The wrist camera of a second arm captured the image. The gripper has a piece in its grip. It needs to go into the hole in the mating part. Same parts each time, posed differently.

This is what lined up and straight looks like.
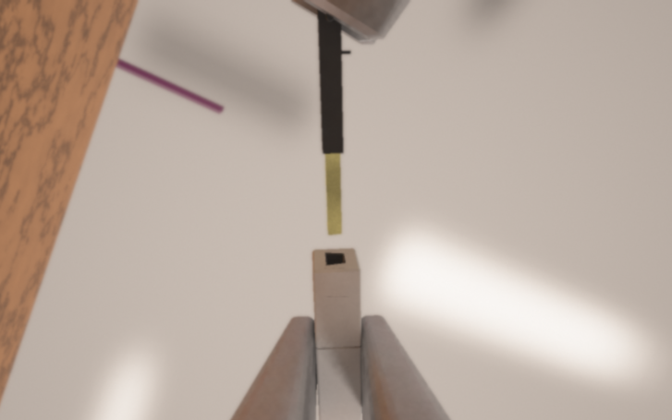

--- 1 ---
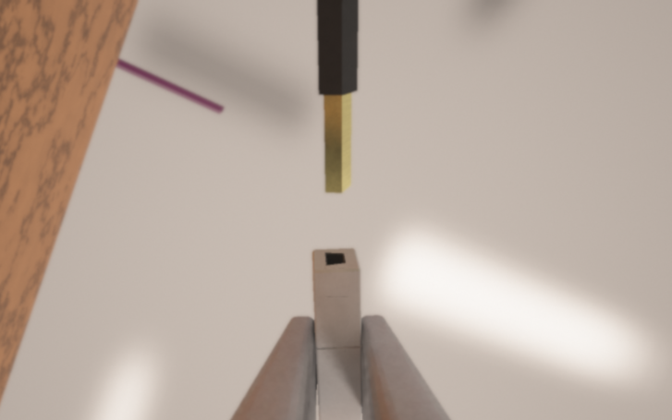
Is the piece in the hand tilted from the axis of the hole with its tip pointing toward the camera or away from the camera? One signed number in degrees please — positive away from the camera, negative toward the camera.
3
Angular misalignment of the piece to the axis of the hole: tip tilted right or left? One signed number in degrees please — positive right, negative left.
-1
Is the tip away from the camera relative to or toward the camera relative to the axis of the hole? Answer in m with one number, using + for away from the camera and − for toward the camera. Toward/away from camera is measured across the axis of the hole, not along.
-0.0092
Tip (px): [338, 188]
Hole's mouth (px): [335, 258]
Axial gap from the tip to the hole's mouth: 0.0147 m

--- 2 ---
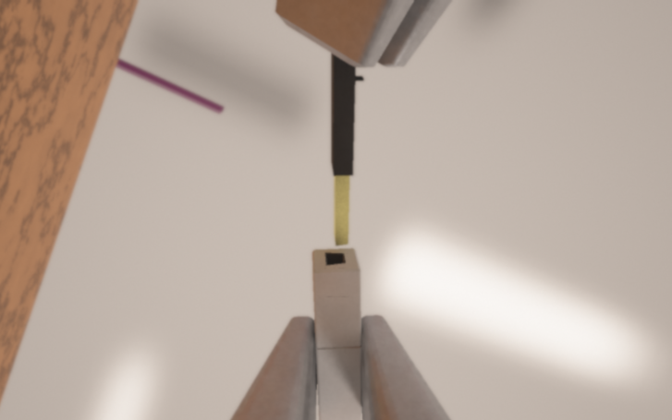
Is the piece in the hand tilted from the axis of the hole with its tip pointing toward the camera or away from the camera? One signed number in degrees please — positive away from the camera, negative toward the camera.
9
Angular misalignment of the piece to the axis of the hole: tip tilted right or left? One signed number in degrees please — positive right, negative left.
-2
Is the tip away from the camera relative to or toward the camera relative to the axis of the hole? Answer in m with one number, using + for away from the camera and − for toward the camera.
0.0059
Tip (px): [340, 239]
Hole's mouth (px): [335, 258]
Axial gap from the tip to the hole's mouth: 0.0018 m

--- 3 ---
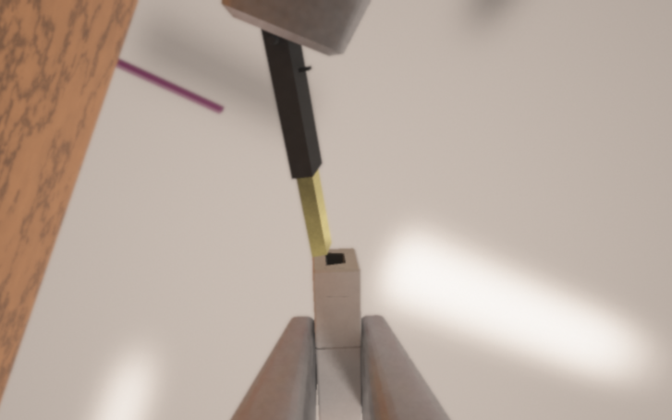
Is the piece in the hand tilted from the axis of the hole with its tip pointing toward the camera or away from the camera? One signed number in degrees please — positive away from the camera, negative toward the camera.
5
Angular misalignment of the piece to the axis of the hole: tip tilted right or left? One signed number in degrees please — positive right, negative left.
8
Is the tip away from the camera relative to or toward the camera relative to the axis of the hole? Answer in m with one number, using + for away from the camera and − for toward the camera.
-0.0037
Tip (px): [322, 249]
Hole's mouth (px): [335, 258]
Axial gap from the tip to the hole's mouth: 0.0030 m

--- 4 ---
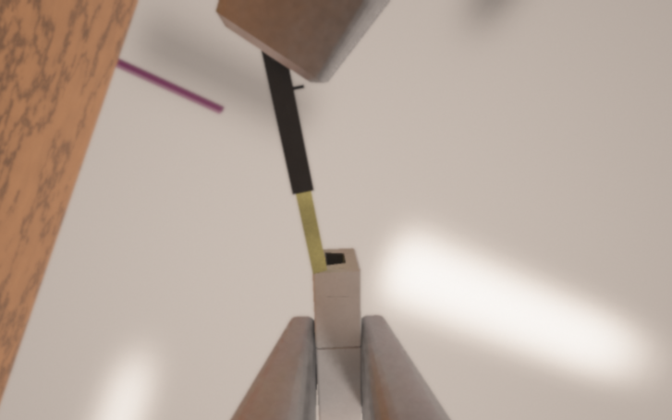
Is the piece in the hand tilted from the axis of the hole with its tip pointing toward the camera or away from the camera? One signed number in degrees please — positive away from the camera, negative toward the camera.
0
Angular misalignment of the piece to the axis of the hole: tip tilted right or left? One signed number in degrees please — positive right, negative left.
9
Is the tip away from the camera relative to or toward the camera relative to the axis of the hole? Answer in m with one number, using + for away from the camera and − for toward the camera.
-0.0053
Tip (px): [319, 267]
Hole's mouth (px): [335, 258]
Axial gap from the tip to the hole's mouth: 0.0003 m

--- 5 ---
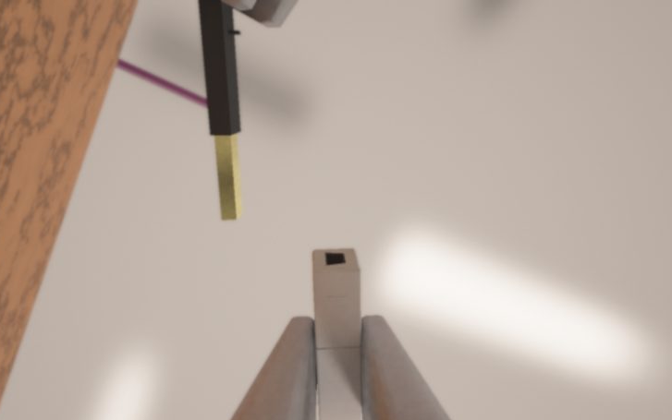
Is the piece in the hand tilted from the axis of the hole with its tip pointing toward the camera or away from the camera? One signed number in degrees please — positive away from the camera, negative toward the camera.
-1
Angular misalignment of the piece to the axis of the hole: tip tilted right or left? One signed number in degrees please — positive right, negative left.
-1
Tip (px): [232, 216]
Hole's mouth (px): [335, 258]
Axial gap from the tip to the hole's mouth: 0.0087 m

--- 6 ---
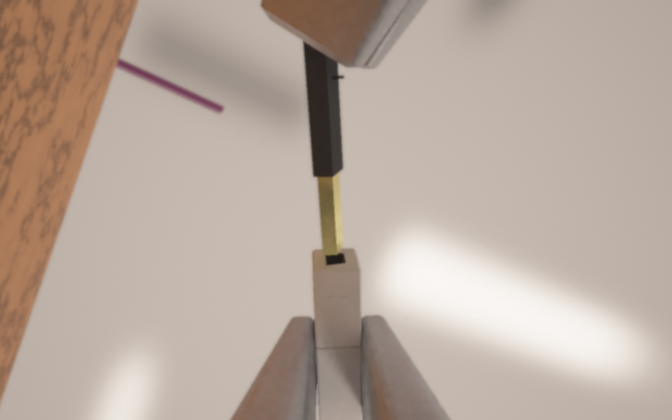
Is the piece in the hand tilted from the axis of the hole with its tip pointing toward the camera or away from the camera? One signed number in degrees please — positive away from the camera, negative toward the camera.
0
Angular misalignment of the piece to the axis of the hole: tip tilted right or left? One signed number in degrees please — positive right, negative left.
2
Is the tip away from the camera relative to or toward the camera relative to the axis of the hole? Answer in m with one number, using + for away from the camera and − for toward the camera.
0.0000
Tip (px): [333, 250]
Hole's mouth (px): [335, 258]
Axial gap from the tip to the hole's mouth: 0.0016 m
